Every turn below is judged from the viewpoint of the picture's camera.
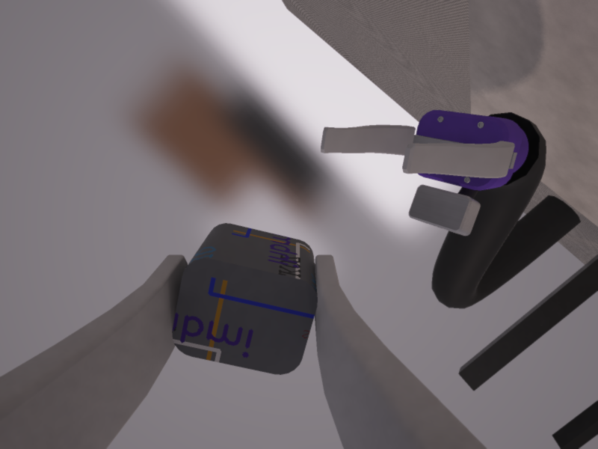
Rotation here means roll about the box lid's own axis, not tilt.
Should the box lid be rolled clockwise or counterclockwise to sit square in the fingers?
Counterclockwise
